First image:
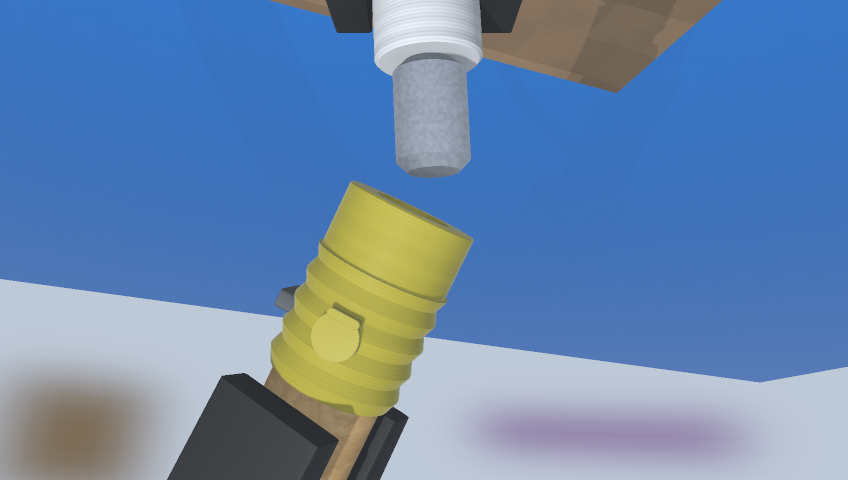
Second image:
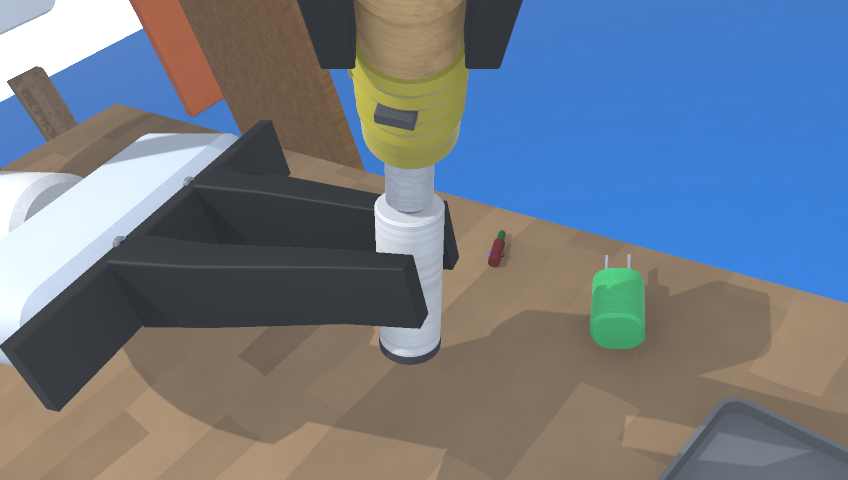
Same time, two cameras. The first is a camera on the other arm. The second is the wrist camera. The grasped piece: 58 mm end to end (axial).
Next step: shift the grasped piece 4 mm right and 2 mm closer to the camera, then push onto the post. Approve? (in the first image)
No. Swing the grasped piece's back end 28° right and 13° closer to the camera, pivoting on its leading end. Then make that move, and push it straight on.
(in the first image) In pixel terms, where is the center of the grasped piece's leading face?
[413, 209]
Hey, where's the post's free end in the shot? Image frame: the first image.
[434, 172]
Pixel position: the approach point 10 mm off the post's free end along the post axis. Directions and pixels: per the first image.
[436, 232]
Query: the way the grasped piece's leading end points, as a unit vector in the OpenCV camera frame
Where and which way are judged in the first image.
[0.44, -0.90, -0.09]
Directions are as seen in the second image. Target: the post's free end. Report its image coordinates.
[409, 139]
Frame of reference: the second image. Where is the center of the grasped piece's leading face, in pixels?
[410, 126]
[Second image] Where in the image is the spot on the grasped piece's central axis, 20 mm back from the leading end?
[410, 75]
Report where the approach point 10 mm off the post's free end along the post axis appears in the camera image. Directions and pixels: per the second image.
[409, 101]
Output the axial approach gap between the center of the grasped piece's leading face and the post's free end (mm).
6
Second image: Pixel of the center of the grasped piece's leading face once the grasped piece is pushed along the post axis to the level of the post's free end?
[410, 148]
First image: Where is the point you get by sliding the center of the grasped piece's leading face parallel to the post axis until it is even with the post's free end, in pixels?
[411, 175]
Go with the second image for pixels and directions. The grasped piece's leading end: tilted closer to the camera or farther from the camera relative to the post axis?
farther
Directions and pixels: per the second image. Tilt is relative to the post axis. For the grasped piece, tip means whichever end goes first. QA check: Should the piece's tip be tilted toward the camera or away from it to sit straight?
The tip should be tilted 31° toward the camera.
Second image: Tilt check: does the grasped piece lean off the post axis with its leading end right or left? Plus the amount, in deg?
0°
